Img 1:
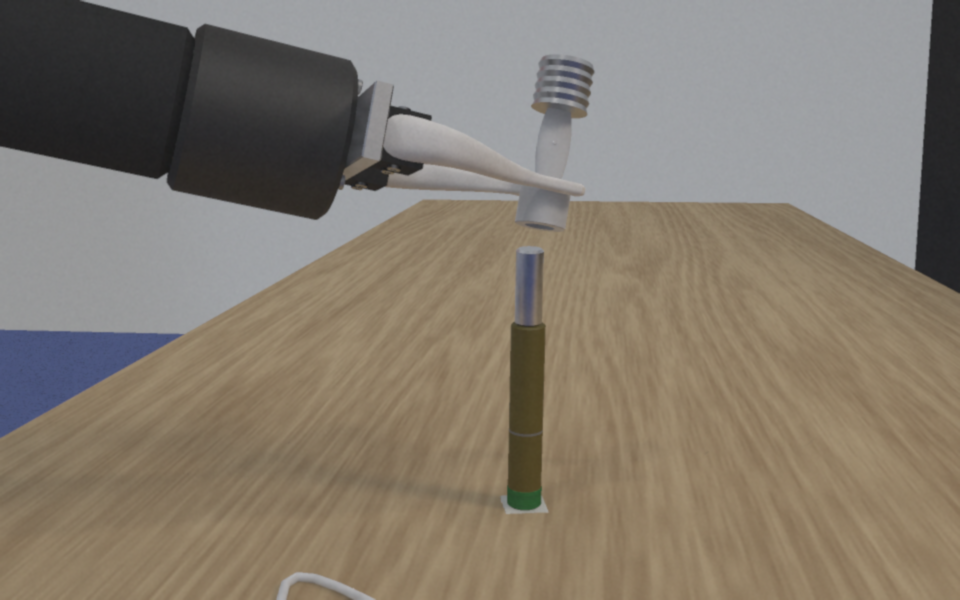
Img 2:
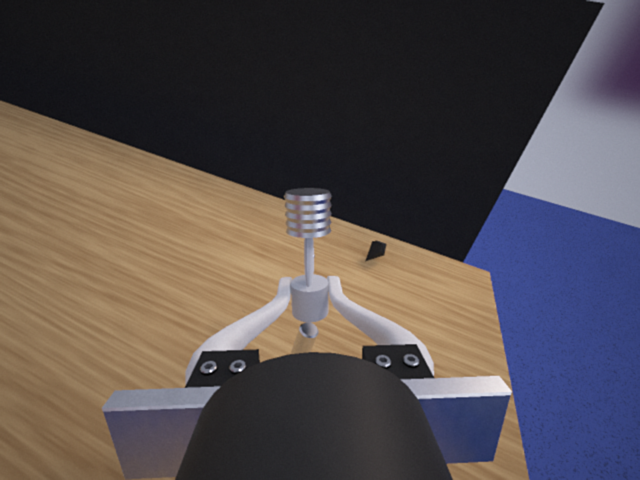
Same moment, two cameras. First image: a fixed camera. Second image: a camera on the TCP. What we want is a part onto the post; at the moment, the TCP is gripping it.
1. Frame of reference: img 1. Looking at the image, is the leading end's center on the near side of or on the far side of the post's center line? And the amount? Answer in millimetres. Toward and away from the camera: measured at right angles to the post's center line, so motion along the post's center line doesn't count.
2.9 mm to the far side

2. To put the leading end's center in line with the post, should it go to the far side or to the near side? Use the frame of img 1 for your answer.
near side

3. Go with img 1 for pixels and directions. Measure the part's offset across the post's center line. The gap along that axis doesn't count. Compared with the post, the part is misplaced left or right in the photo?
Right

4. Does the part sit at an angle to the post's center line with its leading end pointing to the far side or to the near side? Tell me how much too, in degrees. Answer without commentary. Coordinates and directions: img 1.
19° to the near side

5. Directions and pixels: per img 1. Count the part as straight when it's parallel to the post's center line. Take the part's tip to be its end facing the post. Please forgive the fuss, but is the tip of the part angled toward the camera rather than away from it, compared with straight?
Yes
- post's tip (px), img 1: [530, 248]
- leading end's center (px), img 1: [539, 226]
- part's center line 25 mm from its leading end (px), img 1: [551, 158]
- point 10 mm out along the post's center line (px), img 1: [530, 221]
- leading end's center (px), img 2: [310, 312]
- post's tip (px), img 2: [309, 328]
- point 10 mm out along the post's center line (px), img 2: [314, 315]
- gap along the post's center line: 7.6 mm
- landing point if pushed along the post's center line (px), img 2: [306, 322]
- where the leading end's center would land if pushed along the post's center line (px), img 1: [539, 247]
